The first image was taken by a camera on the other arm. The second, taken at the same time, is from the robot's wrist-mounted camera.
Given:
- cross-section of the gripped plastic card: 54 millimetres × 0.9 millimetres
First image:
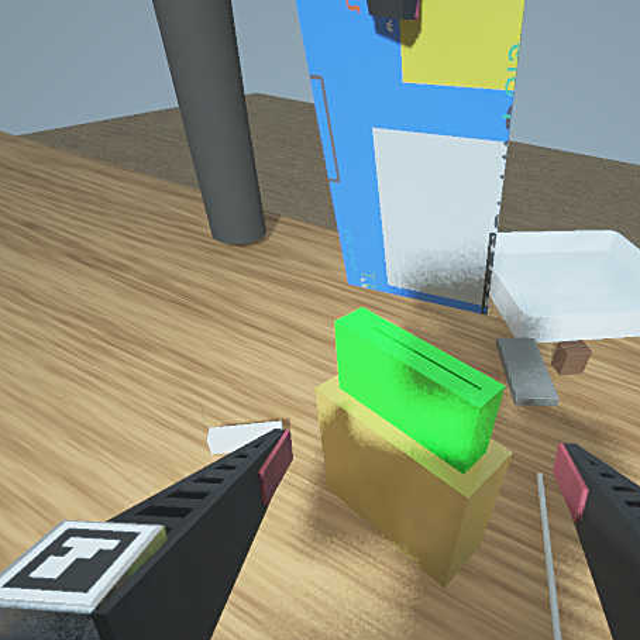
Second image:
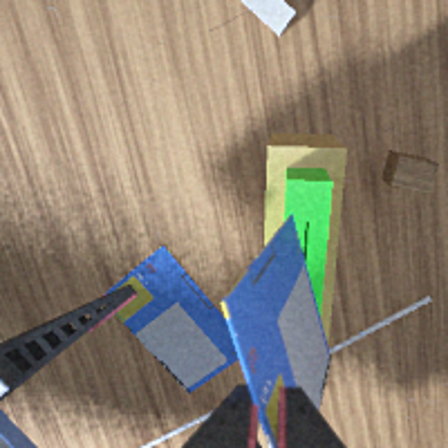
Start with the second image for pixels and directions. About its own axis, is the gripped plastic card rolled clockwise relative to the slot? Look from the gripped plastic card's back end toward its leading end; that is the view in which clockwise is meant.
no
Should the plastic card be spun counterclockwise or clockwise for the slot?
Clockwise
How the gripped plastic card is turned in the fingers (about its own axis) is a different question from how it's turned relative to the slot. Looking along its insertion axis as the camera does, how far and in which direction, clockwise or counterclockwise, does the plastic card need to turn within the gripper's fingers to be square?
It needs to turn 19° clockwise in the fingers.
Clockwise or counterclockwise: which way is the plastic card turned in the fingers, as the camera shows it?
counterclockwise
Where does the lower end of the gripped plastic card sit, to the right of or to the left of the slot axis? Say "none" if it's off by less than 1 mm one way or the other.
right
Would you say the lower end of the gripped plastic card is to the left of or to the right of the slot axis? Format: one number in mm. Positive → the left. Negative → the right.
-3
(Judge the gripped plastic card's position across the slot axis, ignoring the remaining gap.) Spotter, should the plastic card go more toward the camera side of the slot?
No
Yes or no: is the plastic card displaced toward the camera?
Yes
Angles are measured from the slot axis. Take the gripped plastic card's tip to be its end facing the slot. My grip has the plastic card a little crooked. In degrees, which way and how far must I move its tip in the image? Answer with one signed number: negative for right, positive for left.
10°
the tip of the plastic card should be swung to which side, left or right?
left
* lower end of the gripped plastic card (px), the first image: [414, 298]
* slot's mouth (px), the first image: [423, 356]
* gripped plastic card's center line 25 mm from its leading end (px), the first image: [411, 233]
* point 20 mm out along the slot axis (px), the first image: [427, 310]
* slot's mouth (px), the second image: [302, 292]
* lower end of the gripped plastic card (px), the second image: [311, 289]
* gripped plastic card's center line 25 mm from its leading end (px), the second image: [301, 315]
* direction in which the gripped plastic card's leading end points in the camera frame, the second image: [0.23, -0.43, 0.87]
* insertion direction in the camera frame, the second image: [0.06, -0.43, 0.90]
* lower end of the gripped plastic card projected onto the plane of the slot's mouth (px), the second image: [309, 272]
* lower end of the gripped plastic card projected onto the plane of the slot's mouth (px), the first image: [411, 345]
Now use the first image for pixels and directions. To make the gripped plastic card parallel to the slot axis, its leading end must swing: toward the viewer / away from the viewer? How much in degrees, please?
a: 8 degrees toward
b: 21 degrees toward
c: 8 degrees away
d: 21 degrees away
a
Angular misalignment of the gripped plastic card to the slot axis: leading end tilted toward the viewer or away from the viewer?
away
